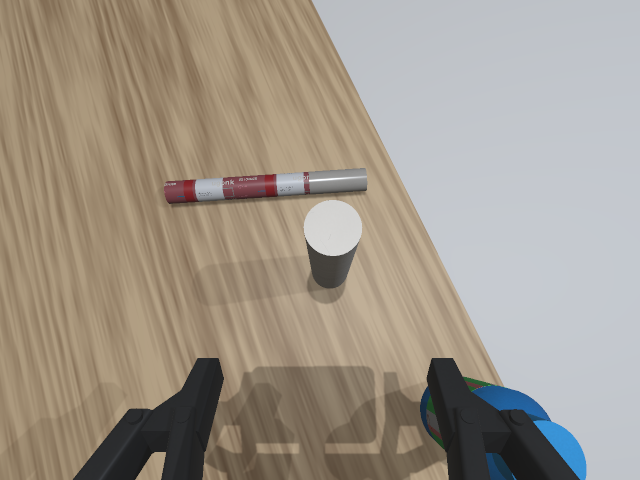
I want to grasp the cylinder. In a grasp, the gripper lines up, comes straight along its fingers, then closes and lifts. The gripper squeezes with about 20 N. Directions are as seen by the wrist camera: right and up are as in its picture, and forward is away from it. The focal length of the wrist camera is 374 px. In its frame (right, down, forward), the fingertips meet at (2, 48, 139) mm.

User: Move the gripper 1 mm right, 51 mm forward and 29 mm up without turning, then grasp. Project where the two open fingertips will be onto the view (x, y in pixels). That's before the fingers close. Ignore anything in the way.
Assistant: (250, 277) and (401, 277)

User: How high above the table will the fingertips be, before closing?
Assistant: 66 mm

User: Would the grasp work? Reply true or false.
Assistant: false

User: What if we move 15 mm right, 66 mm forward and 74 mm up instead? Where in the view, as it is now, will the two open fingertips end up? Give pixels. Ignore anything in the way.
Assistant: (279, 192) and (420, 191)

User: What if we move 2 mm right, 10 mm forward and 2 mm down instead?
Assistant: (232, 366) and (425, 366)

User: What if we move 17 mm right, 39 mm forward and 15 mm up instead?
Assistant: (279, 309) and (441, 309)

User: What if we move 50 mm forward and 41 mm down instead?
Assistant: (247, 414) and (399, 415)

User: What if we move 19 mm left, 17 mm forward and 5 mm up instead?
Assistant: (187, 343) and (371, 343)

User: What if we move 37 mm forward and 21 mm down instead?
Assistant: (242, 386) and (405, 386)

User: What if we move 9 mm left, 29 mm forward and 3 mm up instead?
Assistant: (219, 339) and (390, 339)

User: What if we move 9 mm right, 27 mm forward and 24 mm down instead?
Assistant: (258, 400) and (431, 401)
